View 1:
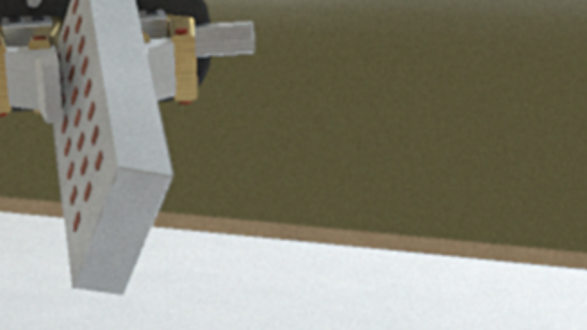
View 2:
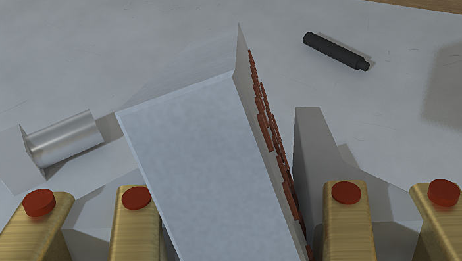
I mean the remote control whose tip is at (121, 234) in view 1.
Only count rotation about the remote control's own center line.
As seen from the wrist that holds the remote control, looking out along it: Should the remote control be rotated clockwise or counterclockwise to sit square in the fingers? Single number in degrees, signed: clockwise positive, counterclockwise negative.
18
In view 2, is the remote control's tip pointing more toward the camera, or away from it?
Away
